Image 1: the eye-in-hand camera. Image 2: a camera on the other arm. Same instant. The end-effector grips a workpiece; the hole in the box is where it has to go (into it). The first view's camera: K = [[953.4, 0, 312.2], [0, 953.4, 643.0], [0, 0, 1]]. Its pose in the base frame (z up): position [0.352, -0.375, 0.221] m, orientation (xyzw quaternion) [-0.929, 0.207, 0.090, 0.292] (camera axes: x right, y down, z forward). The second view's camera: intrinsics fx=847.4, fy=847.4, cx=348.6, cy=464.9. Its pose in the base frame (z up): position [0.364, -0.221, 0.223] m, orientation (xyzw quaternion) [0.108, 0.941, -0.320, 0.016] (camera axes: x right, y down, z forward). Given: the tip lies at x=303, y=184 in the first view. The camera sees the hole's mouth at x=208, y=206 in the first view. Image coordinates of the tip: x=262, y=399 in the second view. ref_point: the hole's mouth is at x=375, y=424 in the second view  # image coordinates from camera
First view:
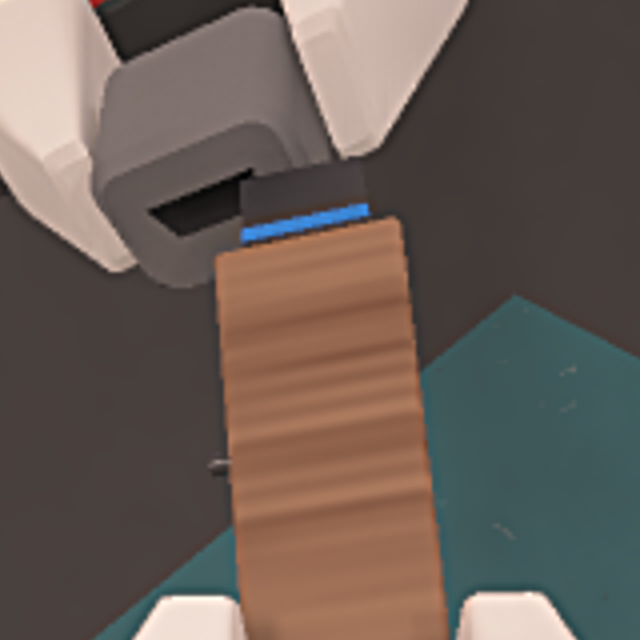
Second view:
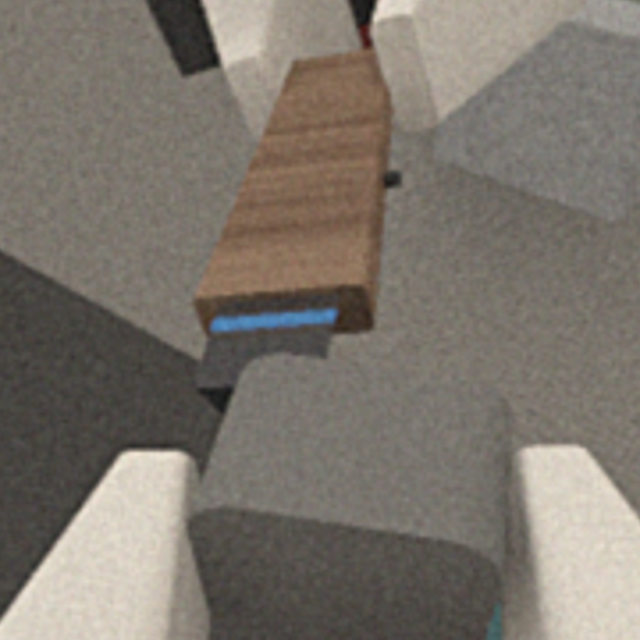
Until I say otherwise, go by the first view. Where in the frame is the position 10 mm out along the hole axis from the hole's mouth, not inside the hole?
x=204, y=268
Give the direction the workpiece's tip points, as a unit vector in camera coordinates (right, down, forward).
[-0.07, -0.87, 0.49]
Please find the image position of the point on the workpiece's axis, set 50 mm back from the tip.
x=340, y=564
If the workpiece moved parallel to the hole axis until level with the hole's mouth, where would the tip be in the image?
x=303, y=175
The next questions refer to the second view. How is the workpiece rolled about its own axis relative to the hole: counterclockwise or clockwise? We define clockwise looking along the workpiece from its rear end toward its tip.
Clockwise
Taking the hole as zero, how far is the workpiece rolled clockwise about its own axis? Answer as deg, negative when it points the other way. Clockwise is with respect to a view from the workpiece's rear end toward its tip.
12.3
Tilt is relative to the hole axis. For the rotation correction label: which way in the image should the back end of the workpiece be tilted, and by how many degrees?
Right, 3.5°
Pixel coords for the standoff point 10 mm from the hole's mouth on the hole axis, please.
x=391, y=353
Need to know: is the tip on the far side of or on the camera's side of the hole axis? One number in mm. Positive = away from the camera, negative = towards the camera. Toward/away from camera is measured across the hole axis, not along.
2.8
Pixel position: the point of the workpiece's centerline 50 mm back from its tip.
x=328, y=135
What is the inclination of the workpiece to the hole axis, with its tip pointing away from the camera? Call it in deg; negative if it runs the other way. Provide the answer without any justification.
-0.8
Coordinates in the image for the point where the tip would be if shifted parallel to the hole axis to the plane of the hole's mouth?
x=258, y=411
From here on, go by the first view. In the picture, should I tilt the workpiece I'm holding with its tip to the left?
No
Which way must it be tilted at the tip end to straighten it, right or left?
right
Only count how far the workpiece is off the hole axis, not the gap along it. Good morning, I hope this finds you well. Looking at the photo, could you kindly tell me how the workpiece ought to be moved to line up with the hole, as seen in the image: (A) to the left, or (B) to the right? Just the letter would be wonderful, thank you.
A
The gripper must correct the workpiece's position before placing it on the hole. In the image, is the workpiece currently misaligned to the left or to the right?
To the right
